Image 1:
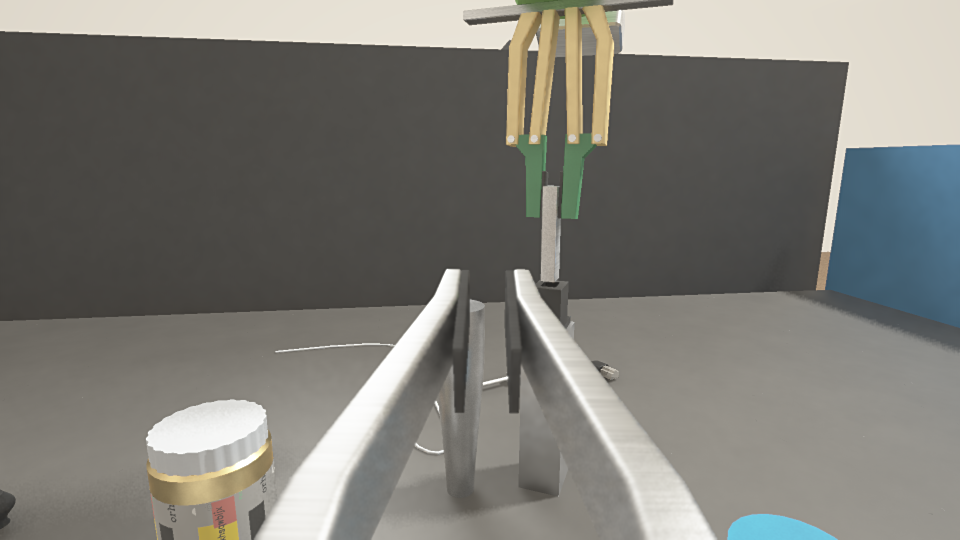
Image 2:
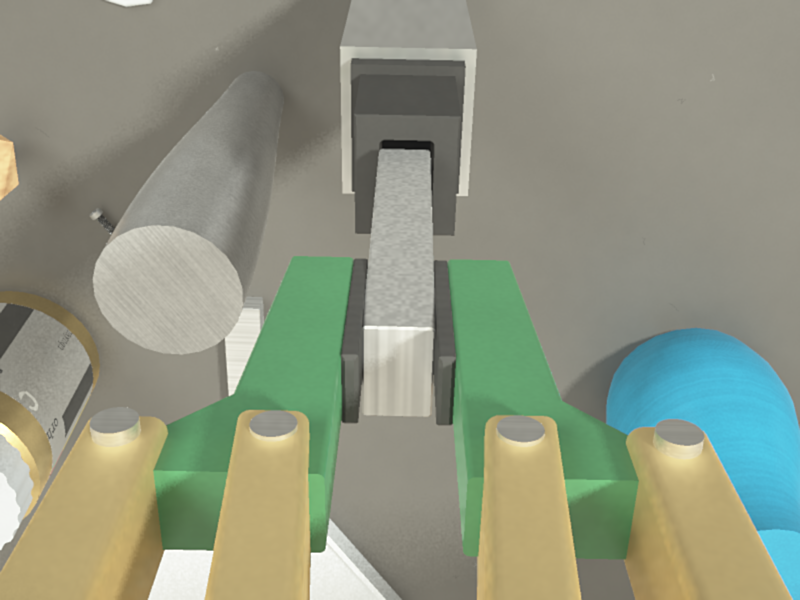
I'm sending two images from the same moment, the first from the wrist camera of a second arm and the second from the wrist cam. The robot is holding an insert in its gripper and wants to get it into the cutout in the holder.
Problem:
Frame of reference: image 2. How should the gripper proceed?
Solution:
It's lined up and straight, so slide it straight in.
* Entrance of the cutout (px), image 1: [550, 284]
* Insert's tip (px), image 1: [549, 279]
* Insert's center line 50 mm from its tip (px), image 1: [551, 202]
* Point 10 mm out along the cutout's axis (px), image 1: [550, 269]
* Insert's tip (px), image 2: [403, 184]
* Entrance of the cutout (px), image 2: [406, 178]
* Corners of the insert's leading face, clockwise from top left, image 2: [379, 148], [430, 149], [427, 219], [378, 218]
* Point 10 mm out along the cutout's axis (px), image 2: [405, 200]
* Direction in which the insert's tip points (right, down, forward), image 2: [0.02, -0.51, 0.86]
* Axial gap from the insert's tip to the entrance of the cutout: 3 mm
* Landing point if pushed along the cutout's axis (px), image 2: [404, 178]
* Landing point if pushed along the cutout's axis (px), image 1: [549, 284]
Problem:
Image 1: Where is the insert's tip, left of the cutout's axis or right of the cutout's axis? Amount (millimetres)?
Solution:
0 mm
